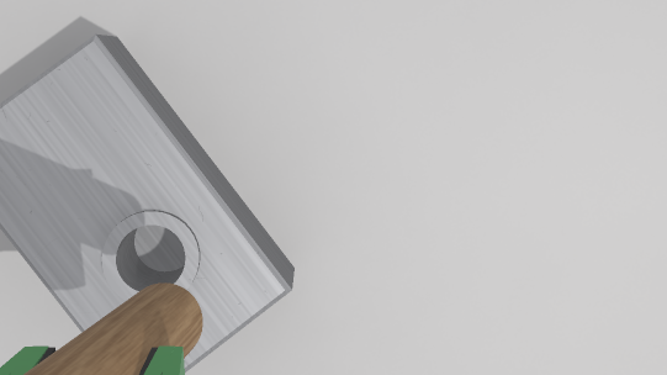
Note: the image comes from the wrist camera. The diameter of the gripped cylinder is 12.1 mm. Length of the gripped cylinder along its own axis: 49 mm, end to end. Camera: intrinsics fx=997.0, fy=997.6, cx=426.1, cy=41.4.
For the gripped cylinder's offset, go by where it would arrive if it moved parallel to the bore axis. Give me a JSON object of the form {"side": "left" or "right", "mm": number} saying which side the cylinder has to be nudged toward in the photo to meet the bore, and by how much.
{"side": "left", "mm": 9.3}

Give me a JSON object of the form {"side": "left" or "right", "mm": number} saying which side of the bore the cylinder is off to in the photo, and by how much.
{"side": "right", "mm": 9.3}

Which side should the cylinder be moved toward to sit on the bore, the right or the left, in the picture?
left

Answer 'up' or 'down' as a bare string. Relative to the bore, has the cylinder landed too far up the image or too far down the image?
down

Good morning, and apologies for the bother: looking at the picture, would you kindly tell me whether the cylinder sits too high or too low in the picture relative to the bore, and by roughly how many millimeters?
Too low, by 1.0 mm

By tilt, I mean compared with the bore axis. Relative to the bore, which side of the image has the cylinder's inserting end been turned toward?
Right
